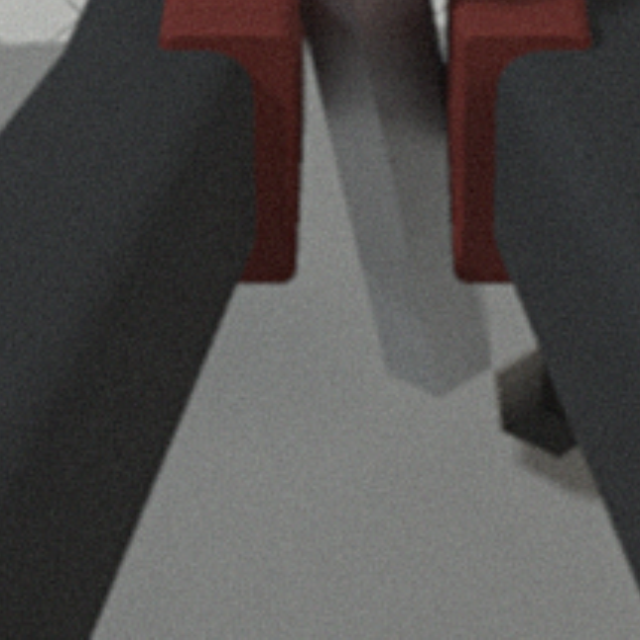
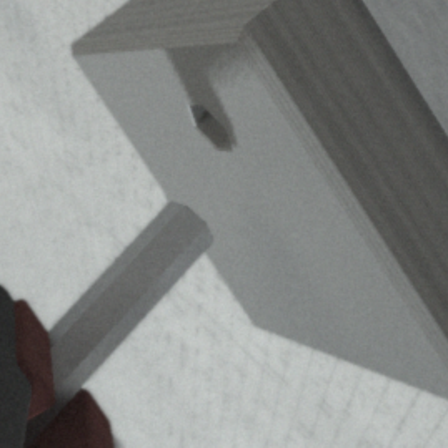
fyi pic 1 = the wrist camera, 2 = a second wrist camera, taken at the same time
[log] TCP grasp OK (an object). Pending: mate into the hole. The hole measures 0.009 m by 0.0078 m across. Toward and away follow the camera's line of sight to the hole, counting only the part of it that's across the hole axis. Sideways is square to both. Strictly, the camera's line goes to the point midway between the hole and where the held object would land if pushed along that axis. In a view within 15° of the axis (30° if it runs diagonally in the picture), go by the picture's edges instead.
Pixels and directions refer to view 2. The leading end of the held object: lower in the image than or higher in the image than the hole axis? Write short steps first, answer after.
Tip at [193, 219], hole at [209, 128]
Gap along the axis ≈ 10.3 mm
Pushed straight in, it lands at [244, 176]
Its miss has a component of 59.0 px toward the bottom of the picture
Scale that way ≈ 6.94 px/mm
Offset = 59.0 / 6.94 = 8.5 mm
Final answer: lower
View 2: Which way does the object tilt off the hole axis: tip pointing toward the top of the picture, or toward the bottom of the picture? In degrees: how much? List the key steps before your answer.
Tip at [193, 219]
20 mm back along its center line: [100, 320]
If it were straight, that would be at [89, 306]
The difference has a component of 17.3 px toward the bottom of the picture
At about 7.34 px/mm, that's 17.3 / 7.34 = 2.4 mm
Its tail end leans asin(2.4 / 20) = 7° that way, so its tip points toward the top of the picture
Final answer: up, 7 deg
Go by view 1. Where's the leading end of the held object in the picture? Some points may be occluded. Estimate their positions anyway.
[439, 345]
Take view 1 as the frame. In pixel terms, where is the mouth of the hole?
[551, 398]
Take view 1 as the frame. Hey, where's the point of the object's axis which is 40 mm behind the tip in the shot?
[368, 10]
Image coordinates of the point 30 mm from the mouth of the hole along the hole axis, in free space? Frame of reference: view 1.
[575, 173]
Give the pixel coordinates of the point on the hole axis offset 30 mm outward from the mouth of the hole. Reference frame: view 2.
[55, 255]
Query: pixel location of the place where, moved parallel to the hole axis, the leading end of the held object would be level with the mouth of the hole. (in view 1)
[436, 416]
